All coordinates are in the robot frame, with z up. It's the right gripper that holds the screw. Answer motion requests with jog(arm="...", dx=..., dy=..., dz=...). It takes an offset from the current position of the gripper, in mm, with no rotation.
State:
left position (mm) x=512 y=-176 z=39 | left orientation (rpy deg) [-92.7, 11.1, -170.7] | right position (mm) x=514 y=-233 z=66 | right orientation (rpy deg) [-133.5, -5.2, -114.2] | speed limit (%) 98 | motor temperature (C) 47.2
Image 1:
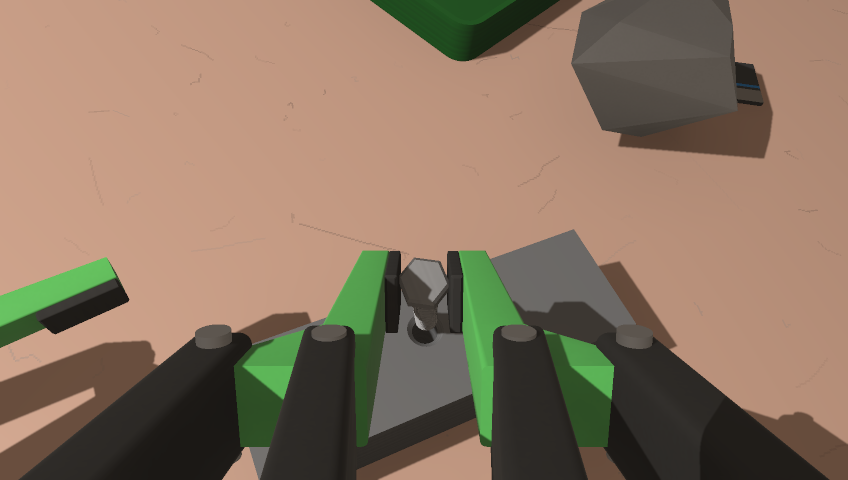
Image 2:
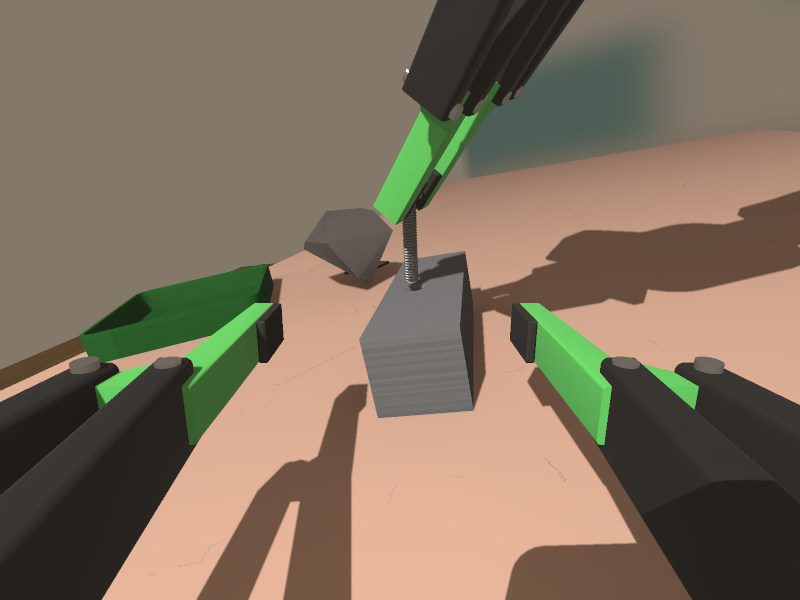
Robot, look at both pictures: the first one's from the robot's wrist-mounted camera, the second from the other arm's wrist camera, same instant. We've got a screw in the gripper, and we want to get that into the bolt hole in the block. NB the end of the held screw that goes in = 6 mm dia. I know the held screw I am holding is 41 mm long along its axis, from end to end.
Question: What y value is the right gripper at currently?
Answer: -233
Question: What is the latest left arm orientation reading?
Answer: [-92.7, 11.1, -170.7]
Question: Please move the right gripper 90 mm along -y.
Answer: jog(arm="right", dx=0, dy=-90, dz=0)
